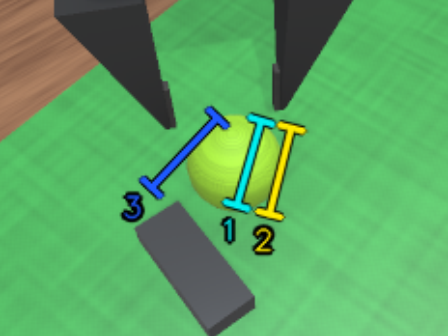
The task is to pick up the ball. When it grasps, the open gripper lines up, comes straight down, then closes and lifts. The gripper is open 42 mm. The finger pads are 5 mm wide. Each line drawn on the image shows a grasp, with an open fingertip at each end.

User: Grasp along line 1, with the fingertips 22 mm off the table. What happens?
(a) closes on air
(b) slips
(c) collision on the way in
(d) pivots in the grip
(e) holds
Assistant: e
